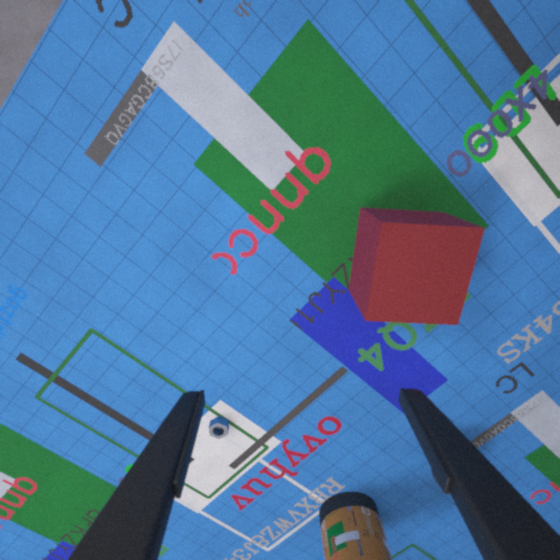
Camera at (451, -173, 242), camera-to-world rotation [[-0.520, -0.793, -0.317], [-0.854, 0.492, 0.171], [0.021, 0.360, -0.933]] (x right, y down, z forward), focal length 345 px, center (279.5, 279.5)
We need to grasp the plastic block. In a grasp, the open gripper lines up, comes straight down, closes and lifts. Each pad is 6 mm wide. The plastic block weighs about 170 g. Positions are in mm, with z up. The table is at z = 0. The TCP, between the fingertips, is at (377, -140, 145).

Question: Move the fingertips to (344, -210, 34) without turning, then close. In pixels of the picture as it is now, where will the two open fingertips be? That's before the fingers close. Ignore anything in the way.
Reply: (357, 267) and (461, 266)

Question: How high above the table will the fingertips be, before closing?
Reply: 34 mm

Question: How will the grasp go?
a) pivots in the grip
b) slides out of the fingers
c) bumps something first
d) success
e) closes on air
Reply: d
